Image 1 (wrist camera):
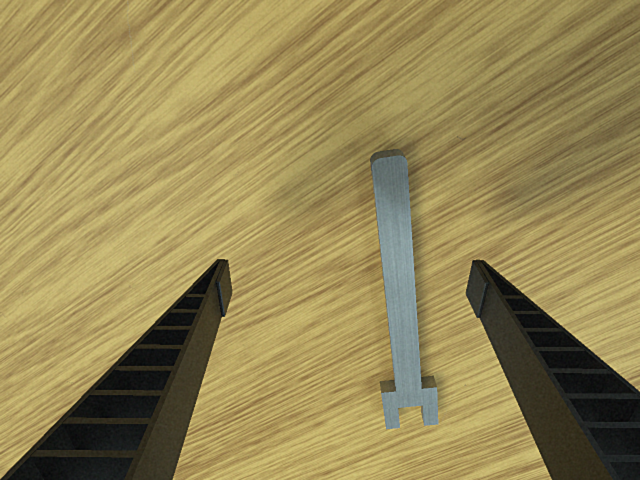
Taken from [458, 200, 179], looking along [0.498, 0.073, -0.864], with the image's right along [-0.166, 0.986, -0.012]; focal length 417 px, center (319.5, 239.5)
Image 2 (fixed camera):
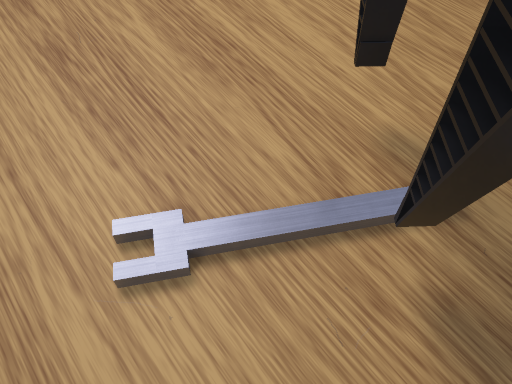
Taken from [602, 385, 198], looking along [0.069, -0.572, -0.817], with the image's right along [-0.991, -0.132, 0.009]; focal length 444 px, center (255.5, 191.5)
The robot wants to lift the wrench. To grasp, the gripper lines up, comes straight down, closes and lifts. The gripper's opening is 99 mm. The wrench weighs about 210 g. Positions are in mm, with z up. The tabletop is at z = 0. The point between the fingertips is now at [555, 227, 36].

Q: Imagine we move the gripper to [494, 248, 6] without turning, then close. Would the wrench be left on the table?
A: Yes.

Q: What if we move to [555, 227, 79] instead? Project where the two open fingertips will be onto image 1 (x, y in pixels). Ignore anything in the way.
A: [205, 350] and [506, 352]

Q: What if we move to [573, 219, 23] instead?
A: [216, 287] and [430, 288]

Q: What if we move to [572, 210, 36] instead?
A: [189, 300] and [417, 301]

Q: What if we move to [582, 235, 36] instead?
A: [245, 325] and [465, 326]

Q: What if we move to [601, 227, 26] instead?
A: [229, 338] and [430, 339]

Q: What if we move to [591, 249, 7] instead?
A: [280, 304] and [469, 305]

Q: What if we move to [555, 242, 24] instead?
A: [270, 265] and [493, 266]

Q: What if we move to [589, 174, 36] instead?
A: [108, 319] and [329, 320]
